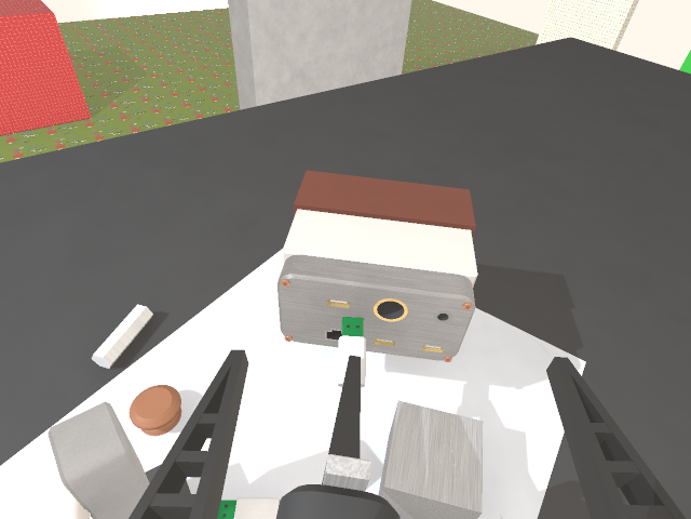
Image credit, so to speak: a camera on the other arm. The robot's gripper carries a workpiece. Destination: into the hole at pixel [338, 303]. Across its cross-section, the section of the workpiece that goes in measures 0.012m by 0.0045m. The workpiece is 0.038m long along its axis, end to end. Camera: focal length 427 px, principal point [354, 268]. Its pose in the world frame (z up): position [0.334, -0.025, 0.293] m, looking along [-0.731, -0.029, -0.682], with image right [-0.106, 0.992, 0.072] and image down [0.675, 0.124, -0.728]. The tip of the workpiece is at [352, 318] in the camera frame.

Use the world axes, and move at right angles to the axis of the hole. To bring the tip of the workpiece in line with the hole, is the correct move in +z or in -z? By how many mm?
+z, 5.4 mm

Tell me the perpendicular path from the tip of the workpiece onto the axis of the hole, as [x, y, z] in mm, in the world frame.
[0.0, -9.1, 5.4]

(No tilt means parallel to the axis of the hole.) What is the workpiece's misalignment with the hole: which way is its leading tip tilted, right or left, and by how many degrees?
Left, 7 degrees

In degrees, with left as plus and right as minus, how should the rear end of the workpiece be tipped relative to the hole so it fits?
+7°

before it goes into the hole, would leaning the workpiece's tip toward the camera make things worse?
yes

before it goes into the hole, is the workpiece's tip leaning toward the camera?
yes

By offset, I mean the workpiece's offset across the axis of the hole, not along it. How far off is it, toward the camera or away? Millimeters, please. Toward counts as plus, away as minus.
-5.0 mm

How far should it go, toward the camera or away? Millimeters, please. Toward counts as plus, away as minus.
+5.0 mm

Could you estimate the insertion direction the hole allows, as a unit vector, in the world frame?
[-1.00, 0.00, 0.00]

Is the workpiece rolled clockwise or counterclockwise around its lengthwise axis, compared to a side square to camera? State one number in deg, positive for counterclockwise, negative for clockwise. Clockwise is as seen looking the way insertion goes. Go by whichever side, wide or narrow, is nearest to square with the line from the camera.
-5
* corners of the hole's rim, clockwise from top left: [327, 299], [349, 301], [349, 308], [327, 305]
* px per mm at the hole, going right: 1.8
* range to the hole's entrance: 24.4 cm
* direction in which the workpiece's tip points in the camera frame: [0.02, -0.88, 0.47]
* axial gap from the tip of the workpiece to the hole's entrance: 4.9 mm
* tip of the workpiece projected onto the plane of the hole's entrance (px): [353, 312]
